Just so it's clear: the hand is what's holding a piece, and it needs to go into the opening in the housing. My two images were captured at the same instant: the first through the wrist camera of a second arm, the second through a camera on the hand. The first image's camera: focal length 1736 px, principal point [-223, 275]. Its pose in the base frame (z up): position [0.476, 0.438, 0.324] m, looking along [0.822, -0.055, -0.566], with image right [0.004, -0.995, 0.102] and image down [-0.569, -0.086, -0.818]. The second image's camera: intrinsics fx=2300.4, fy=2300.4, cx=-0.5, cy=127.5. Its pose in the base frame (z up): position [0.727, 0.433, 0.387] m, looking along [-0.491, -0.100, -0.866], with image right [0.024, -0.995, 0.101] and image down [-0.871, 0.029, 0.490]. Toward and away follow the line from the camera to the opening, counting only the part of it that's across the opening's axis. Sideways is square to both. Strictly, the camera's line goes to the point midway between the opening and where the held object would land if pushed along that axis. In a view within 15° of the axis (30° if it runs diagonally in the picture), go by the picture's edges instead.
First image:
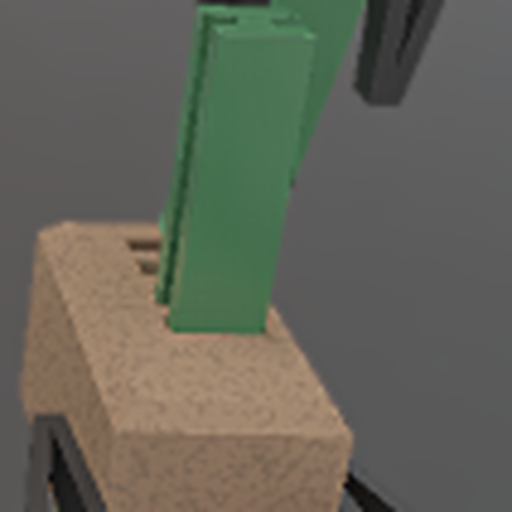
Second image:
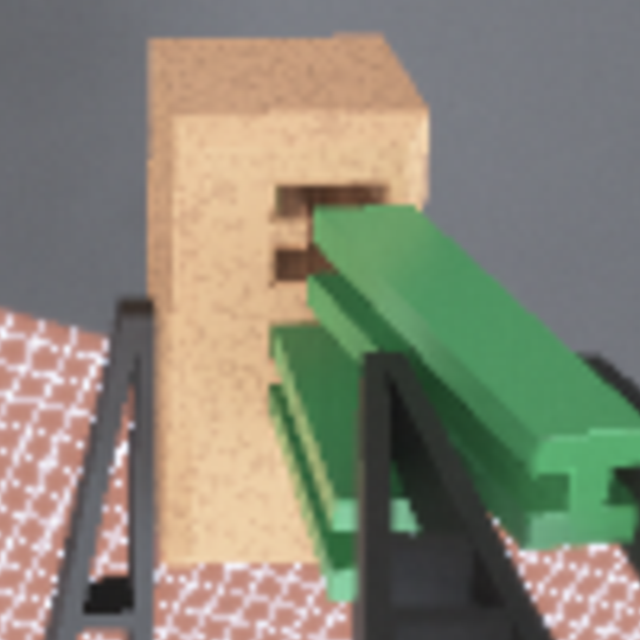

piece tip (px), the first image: [204, 253]
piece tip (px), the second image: [358, 253]
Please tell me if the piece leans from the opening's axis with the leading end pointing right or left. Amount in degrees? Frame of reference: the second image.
10° left
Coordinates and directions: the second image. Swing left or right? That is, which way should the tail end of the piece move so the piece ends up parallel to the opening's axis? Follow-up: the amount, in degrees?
10° left
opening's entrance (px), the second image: [329, 235]
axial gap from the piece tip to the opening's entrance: 1 mm
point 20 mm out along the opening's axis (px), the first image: [205, 73]
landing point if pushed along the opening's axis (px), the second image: [355, 248]
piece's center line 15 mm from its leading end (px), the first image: [255, 120]
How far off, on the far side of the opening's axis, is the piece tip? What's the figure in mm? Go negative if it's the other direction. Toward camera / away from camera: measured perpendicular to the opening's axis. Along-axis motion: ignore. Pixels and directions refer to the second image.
2
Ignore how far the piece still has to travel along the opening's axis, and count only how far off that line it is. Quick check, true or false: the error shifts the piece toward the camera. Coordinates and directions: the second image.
False
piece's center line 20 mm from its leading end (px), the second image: [459, 357]
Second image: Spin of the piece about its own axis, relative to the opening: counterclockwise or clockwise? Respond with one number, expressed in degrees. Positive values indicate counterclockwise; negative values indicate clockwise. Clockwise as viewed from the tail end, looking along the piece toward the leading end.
-2
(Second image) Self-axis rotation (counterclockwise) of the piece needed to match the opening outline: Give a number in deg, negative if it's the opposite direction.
2
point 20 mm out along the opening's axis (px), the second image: [375, 338]
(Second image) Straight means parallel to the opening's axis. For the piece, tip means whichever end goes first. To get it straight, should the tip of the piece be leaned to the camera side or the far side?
Lean it 5° to the far side.
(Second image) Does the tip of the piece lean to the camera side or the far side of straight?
It leans to the camera side, by 5°.
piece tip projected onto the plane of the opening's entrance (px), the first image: [203, 262]
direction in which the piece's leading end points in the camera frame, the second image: [-0.24, -0.34, 0.91]
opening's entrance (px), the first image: [178, 256]
